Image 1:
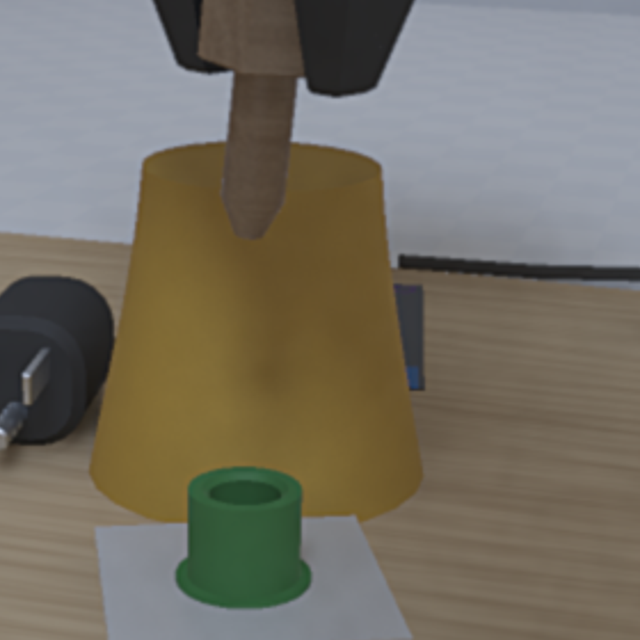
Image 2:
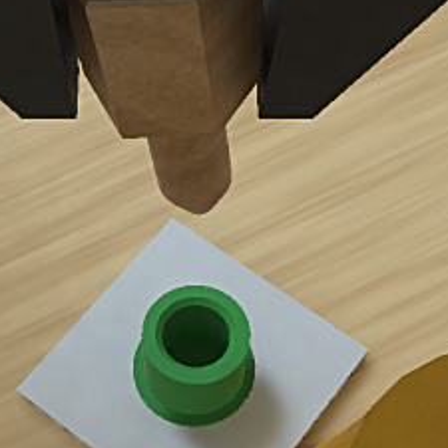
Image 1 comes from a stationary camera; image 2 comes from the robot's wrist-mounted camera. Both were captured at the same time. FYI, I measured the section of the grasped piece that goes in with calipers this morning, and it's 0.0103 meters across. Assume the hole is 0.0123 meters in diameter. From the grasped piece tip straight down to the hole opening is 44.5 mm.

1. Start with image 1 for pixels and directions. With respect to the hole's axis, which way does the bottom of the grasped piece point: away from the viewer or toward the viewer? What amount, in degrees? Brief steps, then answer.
If it were straight, the grasped piece would be seen about 75° from end-on
It's seen about 70° from end-on
Its back end leans 75 - 70 = 5° toward the viewer, so its bottom points away from the viewer
So: Away, 5 deg
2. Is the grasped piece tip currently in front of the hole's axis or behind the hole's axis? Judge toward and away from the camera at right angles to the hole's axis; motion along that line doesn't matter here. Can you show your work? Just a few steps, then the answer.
Image 1: bottom at (248, 234), hole at (245, 488)
Image 2: bottom at (199, 200), hole at (196, 333)
Let g be the gap along the axis, d the offset away from image 1's camera, and s the offset to the right in image 1
s ≈ -0.1 mm
In image 1 it looks 40.6 mm out along the axis: 0.92 g + 0.39 d = 40.6
In image 2 it looks 18.9 mm out along the axis: 0.41 g - 0.61 d - 0.67 s = 18.9
Solving: g = 44.5 mm, d = -0.9 mm
So: In front
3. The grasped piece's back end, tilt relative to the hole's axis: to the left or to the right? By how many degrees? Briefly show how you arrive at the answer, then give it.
Bottom at (248, 234)
30 mm back along its center line: (268, 52)
If it were straight, that would be at (252, 47)
The difference has a component of 16.5 px to the right
At about 6.45 px/mm, that's 16.5 / 6.45 = 2.6 mm
Its back end leans asin(2.6 / 30) = 5° that way, so its bottom points to the left
So: Right, 5 deg
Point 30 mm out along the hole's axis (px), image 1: (248, 318)
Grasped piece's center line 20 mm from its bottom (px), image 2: (183, 117)
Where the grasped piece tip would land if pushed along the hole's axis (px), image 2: (192, 329)
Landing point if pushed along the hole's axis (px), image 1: (244, 490)
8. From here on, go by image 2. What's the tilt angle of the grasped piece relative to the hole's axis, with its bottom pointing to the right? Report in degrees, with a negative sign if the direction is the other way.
7
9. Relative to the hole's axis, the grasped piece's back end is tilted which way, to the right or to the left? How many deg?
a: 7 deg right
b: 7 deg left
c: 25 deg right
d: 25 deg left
b
